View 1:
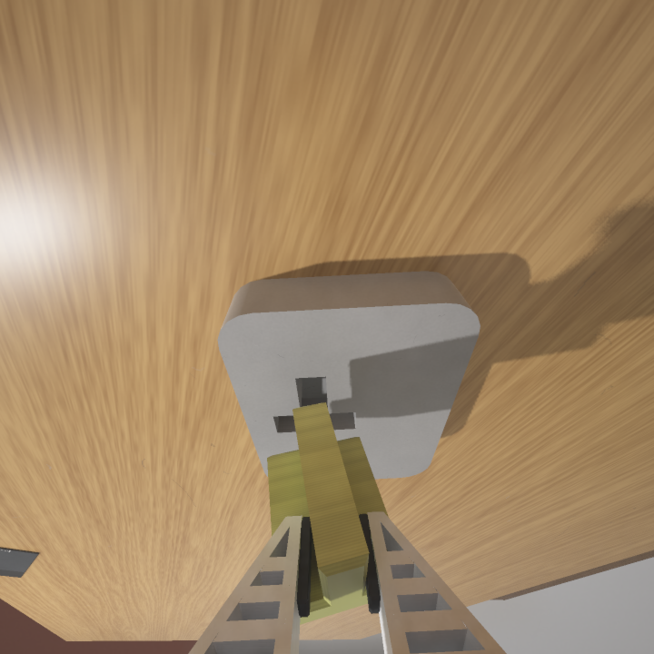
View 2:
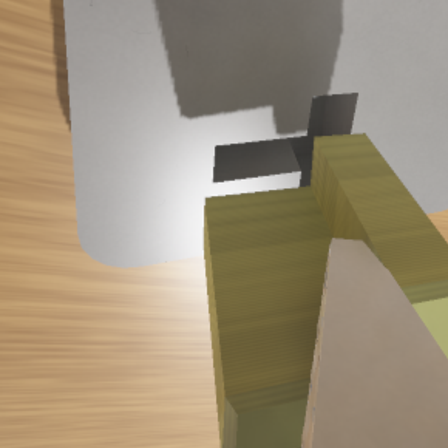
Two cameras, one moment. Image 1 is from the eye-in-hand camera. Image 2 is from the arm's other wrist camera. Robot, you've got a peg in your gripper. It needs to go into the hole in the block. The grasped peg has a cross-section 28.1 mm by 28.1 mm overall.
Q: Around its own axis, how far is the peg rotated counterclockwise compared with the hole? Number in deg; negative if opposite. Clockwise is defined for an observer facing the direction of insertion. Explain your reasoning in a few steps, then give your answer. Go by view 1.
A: Across its leading end, its midline runs from [268, 444] to [354, 425]
Matched to the hole, that would run from [268, 444] to [354, 425]
So it's rolled about 0°
So: 0

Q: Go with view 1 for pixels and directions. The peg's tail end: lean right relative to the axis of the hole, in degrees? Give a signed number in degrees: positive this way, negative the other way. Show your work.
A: Leading end at [312, 434]
30 mm back along its center line: [337, 553]
If it were straight, that would be at [311, 560]
The difference has a component of 25.7 px right
At about 4.71 px/mm, that's 25.7 / 4.71 = 5.5 mm
Its tail end leans asin(5.5 / 30) = 11° that way, so its leading end points left
So: 11

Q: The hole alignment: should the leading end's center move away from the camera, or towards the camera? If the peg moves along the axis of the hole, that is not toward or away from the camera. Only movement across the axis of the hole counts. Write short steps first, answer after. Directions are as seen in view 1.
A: View 1: leading end at [312, 434], hole at [313, 406]
View 2: leading end at [283, 206], hole at [284, 156]
Let g be the gap along the axis, d the offset away from view 1's camera, and s the offset to the right in view 1
s ≈ -0.3 mm
In view 1 it looks 8.0 mm out along the axis: 0.8 g + 0.6 d = 8.0
In view 2 it looks -3.3 mm across the axis (right is positive): 0.9 d + 0.43 s = -3.3
Solving: g = 12.6 mm, d = -3.5 mm
So: away

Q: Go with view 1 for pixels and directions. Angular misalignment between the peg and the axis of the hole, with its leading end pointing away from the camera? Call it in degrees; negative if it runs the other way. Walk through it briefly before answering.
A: If it were straight, the peg would be seen about 58° from end-on
It's seen about 54° from end-on
Its tail end leans 58 - 54 = 4° towards the camera, so its leading end points away from the camera
So: 4
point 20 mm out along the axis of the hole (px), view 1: [313, 465]
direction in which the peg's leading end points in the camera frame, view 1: [-0.22, -0.57, 0.79]
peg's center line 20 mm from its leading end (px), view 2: [312, 293]
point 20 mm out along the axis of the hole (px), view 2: [313, 236]
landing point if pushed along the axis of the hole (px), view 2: [267, 158]
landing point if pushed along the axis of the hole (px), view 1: [312, 400]

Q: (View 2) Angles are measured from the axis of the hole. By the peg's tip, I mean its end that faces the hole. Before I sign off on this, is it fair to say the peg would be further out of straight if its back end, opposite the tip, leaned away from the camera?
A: No

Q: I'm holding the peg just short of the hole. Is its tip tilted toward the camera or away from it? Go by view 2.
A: Away from the camera.
